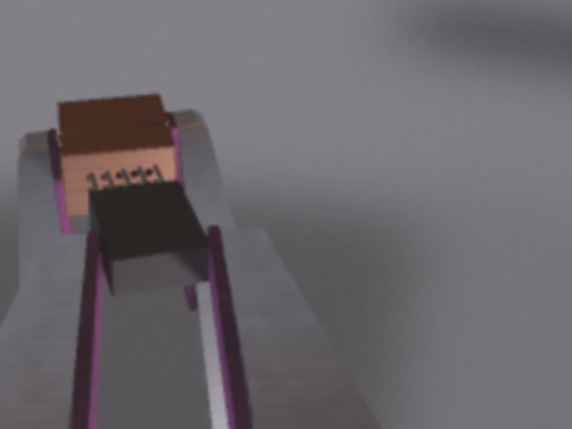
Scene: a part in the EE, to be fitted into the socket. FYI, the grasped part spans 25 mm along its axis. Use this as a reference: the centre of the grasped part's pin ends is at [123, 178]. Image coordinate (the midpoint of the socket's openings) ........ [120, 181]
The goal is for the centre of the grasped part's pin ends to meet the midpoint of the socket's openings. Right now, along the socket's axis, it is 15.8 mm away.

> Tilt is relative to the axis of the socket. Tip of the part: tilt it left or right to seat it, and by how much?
Right by 6°
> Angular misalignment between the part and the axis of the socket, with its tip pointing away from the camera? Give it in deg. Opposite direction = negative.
-2
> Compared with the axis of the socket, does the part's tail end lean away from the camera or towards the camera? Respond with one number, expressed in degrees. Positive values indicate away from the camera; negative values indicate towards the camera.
2
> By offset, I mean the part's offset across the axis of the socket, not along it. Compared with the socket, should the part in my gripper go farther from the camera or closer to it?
It should go farther from the camera.
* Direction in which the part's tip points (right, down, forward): [-0.21, -0.37, 0.90]
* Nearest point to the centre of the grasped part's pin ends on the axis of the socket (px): [128, 230]
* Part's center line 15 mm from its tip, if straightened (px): [133, 229]
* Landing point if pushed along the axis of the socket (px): [115, 133]
